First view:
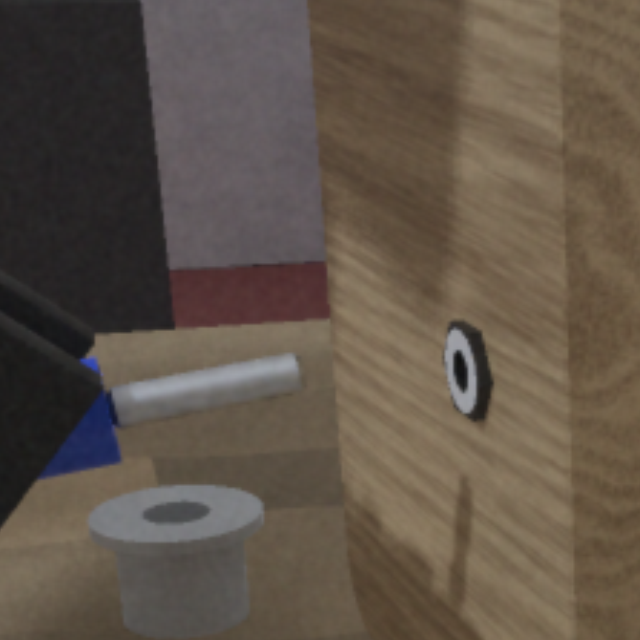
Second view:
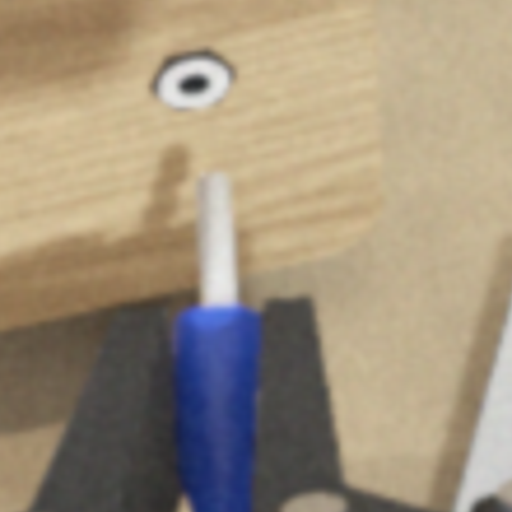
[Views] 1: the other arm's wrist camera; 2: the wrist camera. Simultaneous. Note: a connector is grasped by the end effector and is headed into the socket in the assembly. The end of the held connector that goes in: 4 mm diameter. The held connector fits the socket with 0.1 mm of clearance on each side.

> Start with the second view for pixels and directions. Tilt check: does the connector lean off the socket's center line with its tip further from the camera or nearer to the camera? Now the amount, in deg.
7° nearer

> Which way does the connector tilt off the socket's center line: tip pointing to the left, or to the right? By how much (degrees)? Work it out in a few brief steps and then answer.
Tip at (213, 178)
30 mm back along its center line: (223, 430)
If it were straight, that would be at (268, 407)
The difference has a component of 49.2 px to the left
At about 9.74 px/mm, that's 49.2 / 9.74 = 5.1 mm
Its back end leans asin(5.1 / 30) = 10° that way, so its tip points to the right
Answer: 10° right

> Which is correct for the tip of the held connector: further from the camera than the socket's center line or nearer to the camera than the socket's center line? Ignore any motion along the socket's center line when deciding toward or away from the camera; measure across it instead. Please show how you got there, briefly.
The second view: tip at (213, 178), socket at (194, 84)
The first view: tip at (304, 371), socket at (461, 371)
Let g be the gap along the axis, d the offset away from the second view's camera, and s the offset to the right in the second view
s ≈ -0.4 mm
In the second view it looks 10.7 mm out along the axis: 0.77 g + 0.64 d = 10.7
In the first view it looks -1.9 mm across the axis (down is positive): 0.96 d + 0.27 s = -1.9
Solving: g = 15.4 mm, d = -1.9 mm
Answer: nearer
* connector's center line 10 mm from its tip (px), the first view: (197, 392)
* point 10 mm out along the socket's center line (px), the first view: (363, 383)
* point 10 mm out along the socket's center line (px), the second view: (209, 149)
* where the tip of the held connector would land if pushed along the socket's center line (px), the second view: (189, 75)
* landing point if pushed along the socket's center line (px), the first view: (458, 352)
